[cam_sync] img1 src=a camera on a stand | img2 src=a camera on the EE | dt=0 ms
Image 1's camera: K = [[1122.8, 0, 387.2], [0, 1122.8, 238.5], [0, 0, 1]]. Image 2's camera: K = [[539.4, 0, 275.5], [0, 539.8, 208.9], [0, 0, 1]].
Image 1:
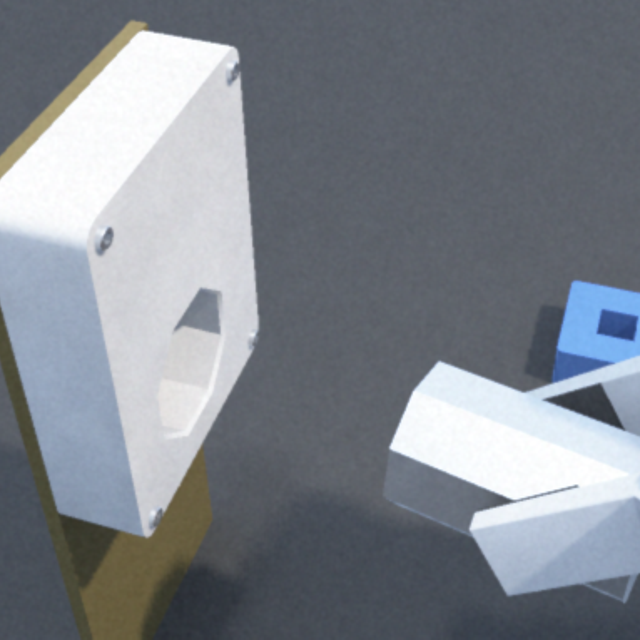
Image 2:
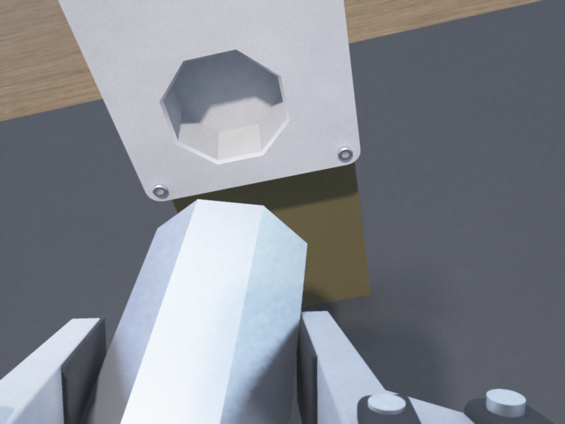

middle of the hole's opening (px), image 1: [194, 363]
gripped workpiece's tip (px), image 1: [417, 433]
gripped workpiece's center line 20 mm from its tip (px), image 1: [490, 462]
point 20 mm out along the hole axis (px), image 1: [265, 380]
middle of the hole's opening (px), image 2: [226, 111]
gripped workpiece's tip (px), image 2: [232, 257]
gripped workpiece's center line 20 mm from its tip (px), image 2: [216, 324]
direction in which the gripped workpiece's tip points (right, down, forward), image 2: [0.11, -0.66, 0.74]
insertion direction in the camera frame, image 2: [-0.07, -0.64, 0.76]
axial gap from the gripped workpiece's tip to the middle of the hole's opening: 60.7 mm
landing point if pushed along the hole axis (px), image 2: [231, 127]
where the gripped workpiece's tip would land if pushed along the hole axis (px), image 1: [196, 379]
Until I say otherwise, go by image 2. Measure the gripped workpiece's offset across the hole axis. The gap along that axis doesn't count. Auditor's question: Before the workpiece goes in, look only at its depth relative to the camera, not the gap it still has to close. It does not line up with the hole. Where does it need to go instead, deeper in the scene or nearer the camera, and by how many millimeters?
Nearer the camera, 6.1 mm
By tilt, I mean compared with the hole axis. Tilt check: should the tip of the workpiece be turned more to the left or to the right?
left
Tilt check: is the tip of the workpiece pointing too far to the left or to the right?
right
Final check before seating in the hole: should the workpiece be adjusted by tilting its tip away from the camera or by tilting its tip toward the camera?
It should be adjusted by tilting its tip 2° away from the camera.
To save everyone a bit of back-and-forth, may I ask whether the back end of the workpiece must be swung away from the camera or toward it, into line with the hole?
Toward
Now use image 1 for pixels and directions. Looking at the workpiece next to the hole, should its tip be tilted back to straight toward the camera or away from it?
Its tip should be tilted back toward the camera.
